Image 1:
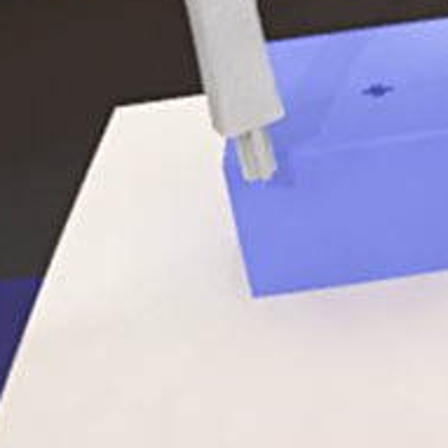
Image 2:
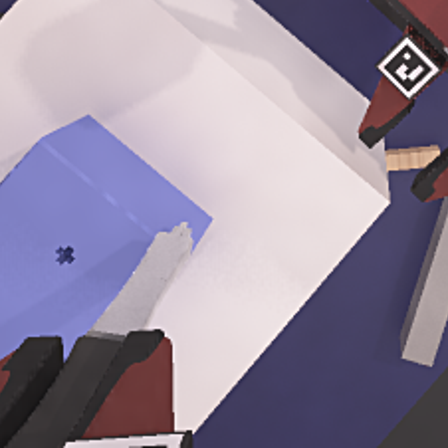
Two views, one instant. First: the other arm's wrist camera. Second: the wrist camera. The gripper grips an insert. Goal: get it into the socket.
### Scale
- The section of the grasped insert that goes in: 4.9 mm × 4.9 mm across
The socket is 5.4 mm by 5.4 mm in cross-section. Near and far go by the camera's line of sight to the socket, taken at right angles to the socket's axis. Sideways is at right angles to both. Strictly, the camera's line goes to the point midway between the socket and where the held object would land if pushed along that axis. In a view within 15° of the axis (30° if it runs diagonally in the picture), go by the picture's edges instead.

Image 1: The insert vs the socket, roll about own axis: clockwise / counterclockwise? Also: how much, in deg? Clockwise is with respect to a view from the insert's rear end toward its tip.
27° counterclockwise

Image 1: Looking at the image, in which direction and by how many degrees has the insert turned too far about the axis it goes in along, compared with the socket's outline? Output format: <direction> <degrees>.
counterclockwise 27

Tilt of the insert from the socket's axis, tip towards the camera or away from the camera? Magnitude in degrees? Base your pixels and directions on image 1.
1° away

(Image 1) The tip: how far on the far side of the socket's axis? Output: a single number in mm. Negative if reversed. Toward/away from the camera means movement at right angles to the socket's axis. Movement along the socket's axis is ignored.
-26.0

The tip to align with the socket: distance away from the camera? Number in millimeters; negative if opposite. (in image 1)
+26.0

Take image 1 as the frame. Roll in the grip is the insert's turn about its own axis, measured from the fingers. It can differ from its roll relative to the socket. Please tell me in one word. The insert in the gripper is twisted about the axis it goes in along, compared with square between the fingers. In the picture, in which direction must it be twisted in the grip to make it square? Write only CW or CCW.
CCW

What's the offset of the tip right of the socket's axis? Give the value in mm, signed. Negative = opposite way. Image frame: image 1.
-21.0
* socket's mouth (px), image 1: (377, 90)
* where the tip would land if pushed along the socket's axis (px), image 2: (183, 229)
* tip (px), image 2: (183, 230)
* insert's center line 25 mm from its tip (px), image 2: (151, 280)
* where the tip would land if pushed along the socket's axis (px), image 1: (261, 175)
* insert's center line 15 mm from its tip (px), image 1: (239, 84)
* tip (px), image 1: (260, 174)
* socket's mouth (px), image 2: (65, 255)
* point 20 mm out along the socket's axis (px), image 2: (19, 297)

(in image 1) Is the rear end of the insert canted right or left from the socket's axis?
left

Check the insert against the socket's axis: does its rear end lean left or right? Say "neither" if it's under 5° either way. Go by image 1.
neither

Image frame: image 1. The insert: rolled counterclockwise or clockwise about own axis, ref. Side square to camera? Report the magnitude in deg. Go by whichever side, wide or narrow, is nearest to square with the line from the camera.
Unclear from this view: somewhere between 5° counterclockwise and 39° counterclockwise. A closer look or another angle would help.
